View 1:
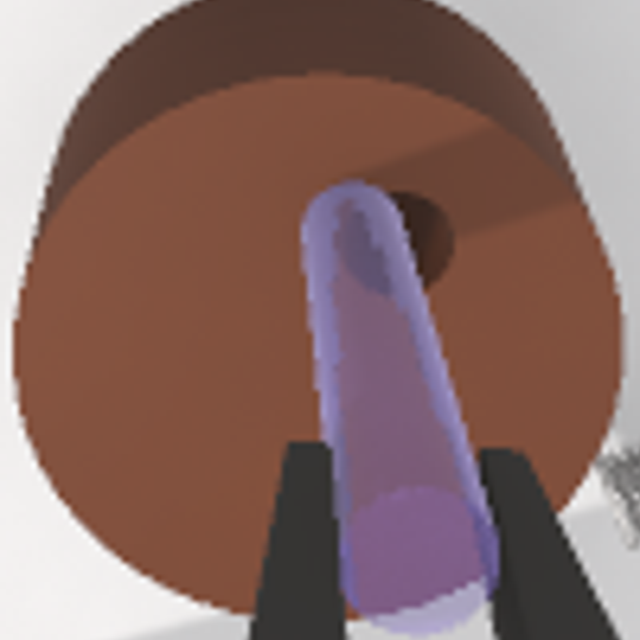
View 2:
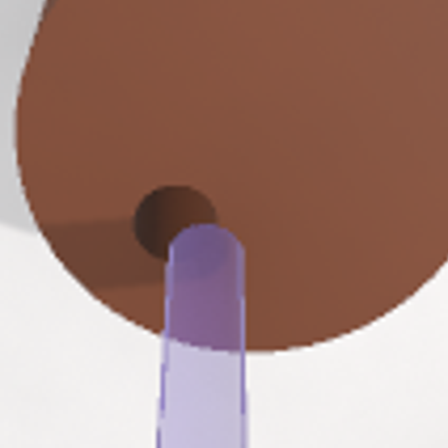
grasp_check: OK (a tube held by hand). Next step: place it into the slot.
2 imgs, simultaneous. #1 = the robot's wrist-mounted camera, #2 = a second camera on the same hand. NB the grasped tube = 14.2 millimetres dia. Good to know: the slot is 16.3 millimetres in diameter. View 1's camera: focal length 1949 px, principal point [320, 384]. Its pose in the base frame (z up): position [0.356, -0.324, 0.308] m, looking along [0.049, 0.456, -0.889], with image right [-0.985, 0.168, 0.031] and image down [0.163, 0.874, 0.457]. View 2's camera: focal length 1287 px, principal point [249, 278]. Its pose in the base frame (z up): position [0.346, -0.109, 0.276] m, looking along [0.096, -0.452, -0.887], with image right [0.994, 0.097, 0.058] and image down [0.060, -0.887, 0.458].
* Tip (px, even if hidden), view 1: [351, 230]
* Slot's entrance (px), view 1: [397, 245]
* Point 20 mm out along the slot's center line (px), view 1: [407, 304]
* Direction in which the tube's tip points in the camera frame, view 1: [-0.04, -0.34, 0.94]
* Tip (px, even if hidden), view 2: [205, 253]
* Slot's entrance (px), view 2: [175, 224]
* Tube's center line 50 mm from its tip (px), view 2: [202, 425]
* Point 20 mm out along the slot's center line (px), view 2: [176, 271]
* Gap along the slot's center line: 3 mm
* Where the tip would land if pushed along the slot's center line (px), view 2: [205, 247]
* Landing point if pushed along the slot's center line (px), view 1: [351, 223]
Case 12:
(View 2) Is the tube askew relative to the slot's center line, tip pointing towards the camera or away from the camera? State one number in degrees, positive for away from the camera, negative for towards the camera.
-7
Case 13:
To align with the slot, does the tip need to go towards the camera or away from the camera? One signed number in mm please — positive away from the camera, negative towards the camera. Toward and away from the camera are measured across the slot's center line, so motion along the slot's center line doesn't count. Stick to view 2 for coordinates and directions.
-5
